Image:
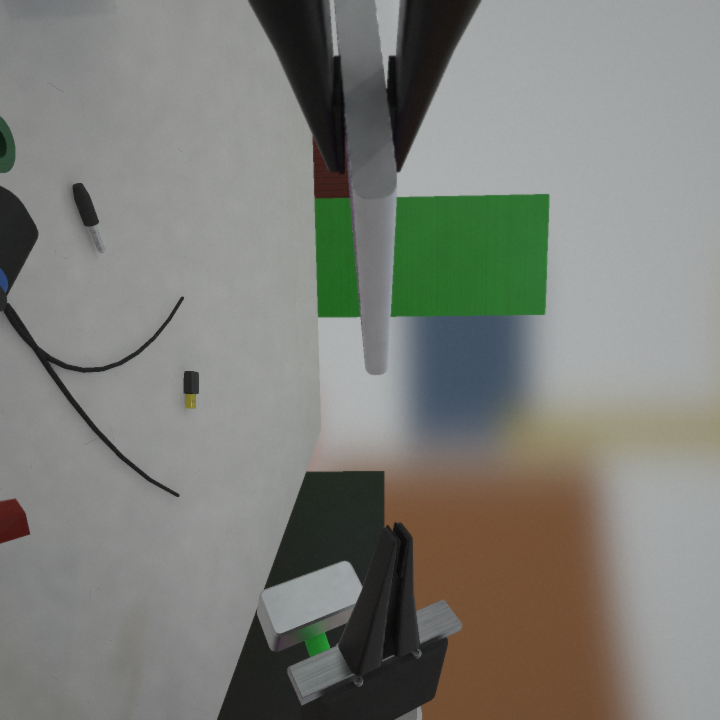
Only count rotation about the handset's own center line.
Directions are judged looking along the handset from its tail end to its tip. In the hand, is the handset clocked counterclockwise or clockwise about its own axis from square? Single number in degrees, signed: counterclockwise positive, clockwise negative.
5

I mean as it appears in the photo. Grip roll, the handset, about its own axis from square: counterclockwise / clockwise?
Counterclockwise
